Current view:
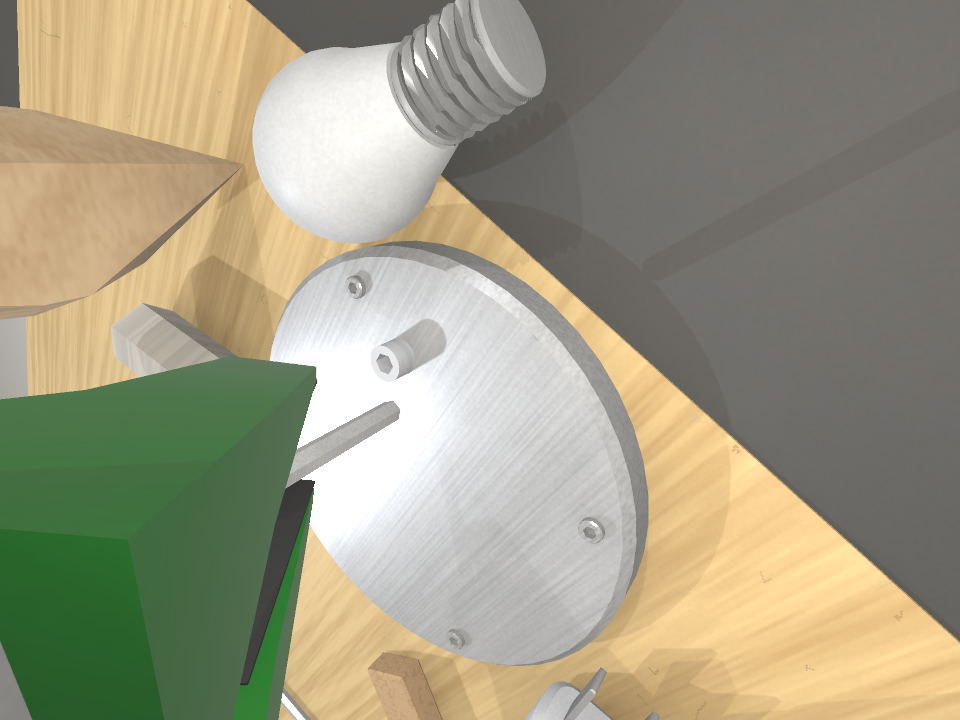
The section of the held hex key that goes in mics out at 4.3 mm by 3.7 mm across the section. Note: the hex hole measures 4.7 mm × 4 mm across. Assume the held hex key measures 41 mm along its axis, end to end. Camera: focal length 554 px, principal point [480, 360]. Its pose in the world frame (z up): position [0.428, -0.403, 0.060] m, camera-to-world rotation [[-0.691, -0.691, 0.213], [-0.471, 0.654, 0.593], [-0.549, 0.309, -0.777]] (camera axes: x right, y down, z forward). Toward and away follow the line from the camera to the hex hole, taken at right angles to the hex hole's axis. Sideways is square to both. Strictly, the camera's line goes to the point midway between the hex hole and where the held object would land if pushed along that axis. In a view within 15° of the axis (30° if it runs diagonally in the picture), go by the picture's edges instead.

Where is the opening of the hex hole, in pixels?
[384, 363]
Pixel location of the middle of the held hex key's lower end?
[392, 410]
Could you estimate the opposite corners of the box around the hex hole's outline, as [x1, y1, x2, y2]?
[376, 353, 392, 373]
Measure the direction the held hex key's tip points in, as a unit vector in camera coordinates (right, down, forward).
[0.41, -0.24, 0.88]
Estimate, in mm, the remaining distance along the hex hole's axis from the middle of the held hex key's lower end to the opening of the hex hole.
8.7 mm
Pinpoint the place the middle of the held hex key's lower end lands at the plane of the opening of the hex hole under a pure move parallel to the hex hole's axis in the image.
[421, 393]
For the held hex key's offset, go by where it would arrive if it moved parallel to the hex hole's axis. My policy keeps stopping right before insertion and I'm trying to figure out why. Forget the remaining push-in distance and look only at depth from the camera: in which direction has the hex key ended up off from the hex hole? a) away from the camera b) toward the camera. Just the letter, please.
b
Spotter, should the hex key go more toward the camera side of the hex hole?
No
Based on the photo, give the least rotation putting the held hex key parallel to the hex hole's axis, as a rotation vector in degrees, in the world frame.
[-10, 4, 0]
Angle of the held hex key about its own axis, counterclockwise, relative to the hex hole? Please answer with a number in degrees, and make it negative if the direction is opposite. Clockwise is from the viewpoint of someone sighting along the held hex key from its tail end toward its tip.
23
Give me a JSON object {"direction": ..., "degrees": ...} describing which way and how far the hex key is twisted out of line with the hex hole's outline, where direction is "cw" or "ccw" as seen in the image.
{"direction": "ccw", "degrees": 23}
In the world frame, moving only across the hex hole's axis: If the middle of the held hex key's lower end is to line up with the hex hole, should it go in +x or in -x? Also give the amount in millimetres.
+x, 10.3 mm
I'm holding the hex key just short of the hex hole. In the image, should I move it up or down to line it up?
up
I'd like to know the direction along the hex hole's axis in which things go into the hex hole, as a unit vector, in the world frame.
[0.00, 0.00, -1.00]
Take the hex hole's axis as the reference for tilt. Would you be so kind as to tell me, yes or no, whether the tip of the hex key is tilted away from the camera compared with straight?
Yes
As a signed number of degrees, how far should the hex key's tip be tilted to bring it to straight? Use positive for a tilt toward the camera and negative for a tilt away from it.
+11°
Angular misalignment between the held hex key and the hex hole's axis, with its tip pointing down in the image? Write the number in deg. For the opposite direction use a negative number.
0
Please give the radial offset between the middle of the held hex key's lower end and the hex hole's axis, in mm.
10.5 mm
